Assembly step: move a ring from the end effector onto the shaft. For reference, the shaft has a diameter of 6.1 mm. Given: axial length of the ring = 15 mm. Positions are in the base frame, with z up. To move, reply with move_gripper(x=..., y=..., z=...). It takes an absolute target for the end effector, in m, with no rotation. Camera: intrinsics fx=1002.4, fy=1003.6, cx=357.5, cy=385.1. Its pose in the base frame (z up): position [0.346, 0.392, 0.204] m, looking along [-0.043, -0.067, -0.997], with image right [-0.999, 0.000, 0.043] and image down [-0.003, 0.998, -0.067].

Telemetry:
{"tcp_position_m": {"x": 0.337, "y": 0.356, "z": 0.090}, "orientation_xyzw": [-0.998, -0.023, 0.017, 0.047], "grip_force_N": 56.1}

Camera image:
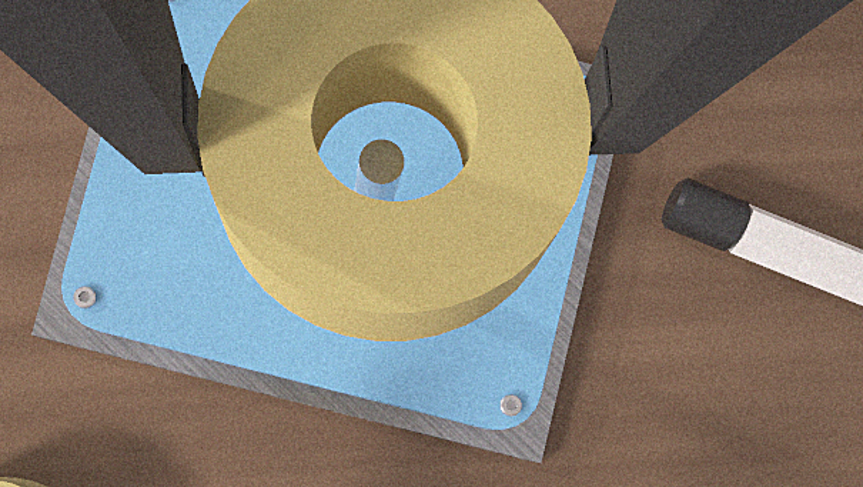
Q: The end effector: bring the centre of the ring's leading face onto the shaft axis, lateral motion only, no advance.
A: move_gripper(x=0.337, y=0.351, z=0.090)
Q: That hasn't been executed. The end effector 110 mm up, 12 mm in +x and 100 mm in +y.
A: move_gripper(x=0.349, y=0.456, z=0.200)
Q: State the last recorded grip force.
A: 56.1 N
